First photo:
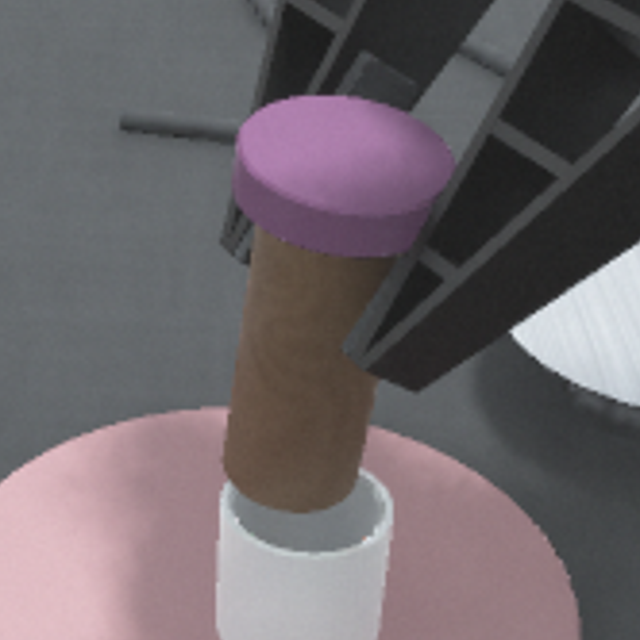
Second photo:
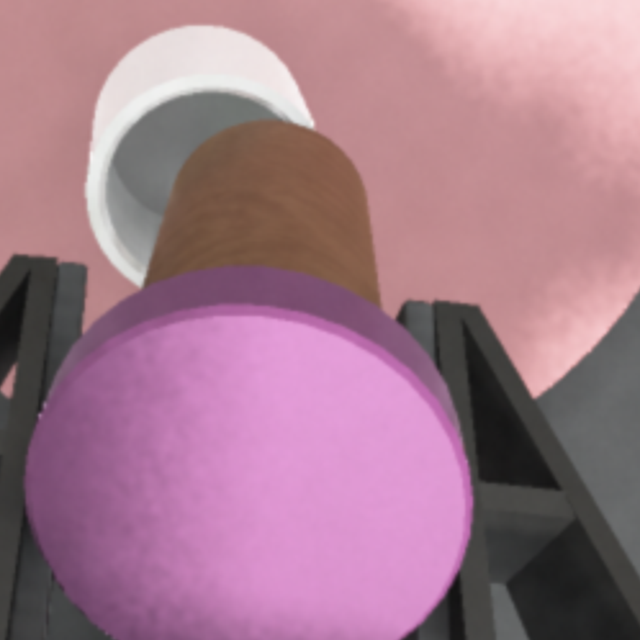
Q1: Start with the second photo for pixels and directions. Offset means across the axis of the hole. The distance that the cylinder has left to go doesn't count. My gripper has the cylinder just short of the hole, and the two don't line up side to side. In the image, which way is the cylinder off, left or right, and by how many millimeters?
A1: Right, 5.6 mm

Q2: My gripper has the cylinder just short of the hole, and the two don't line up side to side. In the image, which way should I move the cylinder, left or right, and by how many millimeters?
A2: Left, 5.6 mm

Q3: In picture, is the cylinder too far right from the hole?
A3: Yes

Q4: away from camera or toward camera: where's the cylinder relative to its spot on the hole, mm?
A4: away from camera, 2.8 mm

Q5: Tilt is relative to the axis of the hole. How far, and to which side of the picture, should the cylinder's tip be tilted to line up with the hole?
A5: 7° to the left

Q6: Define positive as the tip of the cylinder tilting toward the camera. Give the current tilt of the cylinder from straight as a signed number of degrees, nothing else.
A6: -2
